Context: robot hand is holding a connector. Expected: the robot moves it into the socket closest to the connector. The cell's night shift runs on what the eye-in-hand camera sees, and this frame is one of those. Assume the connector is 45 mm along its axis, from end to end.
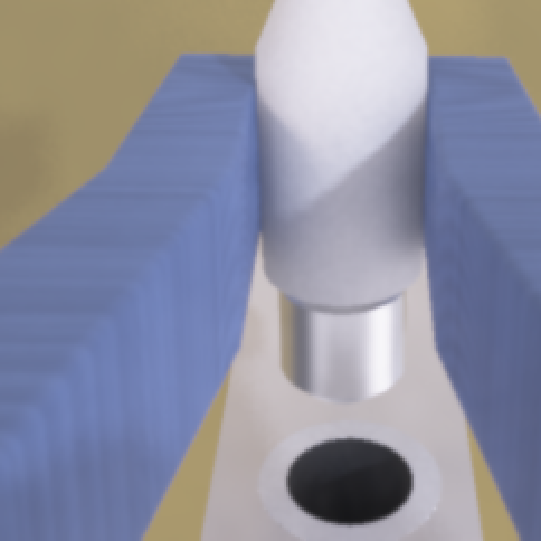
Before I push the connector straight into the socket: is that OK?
Not yet. Move the connector 1 mm right and 3 mm toward the camera. Then slide it straight in.
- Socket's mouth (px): (350, 479)
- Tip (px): (343, 375)
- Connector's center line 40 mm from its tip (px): (341, 24)
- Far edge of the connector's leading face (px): (343, 348)
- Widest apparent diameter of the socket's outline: 127 px
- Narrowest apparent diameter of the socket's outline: 88 px
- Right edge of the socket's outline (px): (413, 479)
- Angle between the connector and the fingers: 90°
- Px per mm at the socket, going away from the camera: 6.4
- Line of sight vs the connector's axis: 54°
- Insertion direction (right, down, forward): [-0.01, 0.96, 0.28]
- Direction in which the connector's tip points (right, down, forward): [0.00, 0.95, 0.31]
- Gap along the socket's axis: 11 mm
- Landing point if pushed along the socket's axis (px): (342, 462)
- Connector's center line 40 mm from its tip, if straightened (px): (345, 21)
